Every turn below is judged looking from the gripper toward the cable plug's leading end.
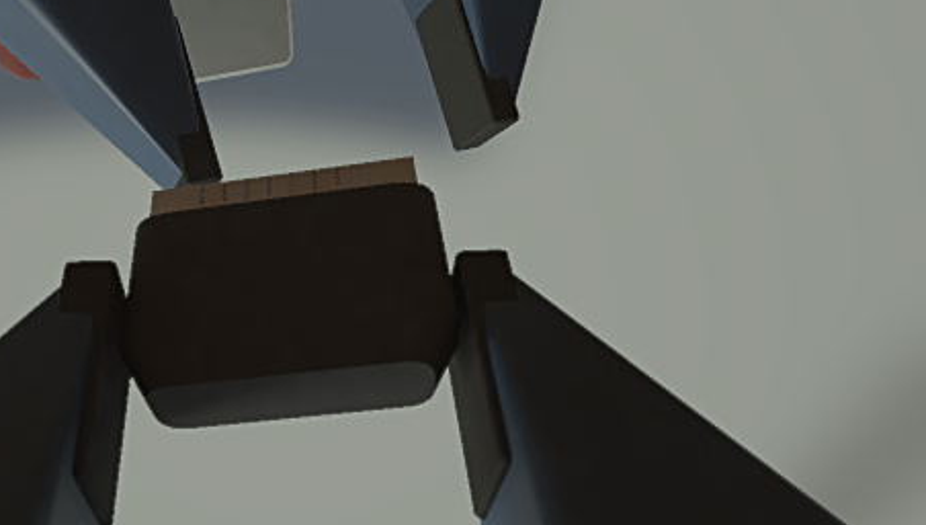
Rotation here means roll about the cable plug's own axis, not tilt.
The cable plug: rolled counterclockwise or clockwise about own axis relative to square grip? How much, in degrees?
Counterclockwise, 8.1 deg
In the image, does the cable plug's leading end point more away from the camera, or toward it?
Away
